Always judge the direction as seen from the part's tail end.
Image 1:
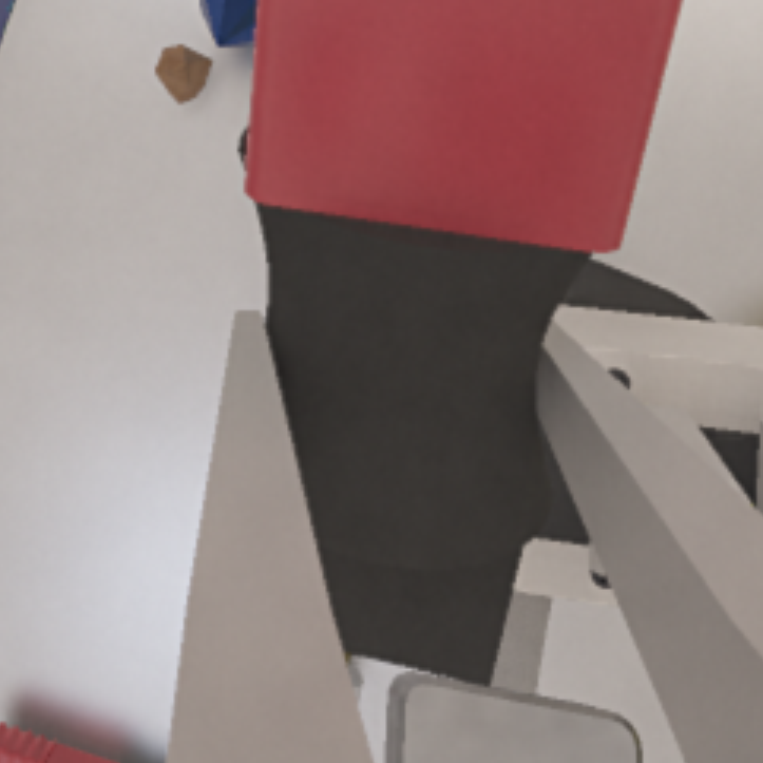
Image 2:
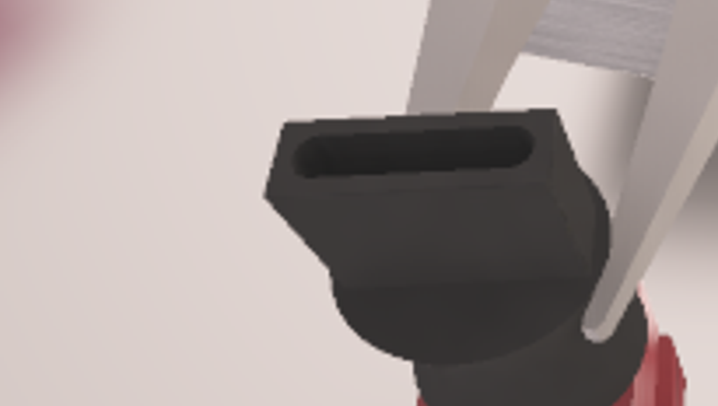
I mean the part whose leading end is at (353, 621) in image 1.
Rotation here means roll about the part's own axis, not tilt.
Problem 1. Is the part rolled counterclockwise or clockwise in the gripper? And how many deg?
Clockwise, 14°
